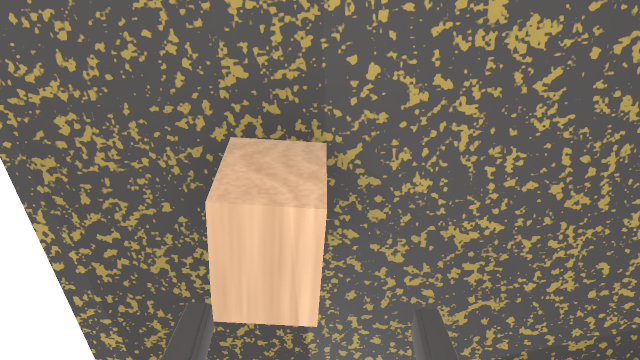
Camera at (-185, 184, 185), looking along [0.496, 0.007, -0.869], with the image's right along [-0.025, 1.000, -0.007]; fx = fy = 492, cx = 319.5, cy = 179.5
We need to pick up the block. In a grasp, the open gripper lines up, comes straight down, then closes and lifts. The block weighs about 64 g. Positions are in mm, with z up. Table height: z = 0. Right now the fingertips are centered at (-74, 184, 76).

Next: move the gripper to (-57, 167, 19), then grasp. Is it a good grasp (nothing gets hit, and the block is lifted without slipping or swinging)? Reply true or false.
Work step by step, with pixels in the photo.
Open fingertips: (202, 243) and (346, 247)
Their height above the table: 19 mm
Way in: clear.
The fingers overlap it by 32 mm from their tips.
Width at the pads: 39 mm
Once gripped, the pads press on it head-on.
Weight: about 64 g
Center of mass: (272, 228), 14 mm horizontally from the middle of where it's gripped
The pads can hold that.
Answer: true

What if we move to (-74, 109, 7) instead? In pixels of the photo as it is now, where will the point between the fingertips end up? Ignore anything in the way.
(139, 194)

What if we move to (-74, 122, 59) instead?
(127, 277)

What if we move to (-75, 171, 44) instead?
(276, 250)

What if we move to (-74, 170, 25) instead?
(278, 222)

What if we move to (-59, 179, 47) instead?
(298, 289)

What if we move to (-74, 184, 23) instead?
(315, 219)
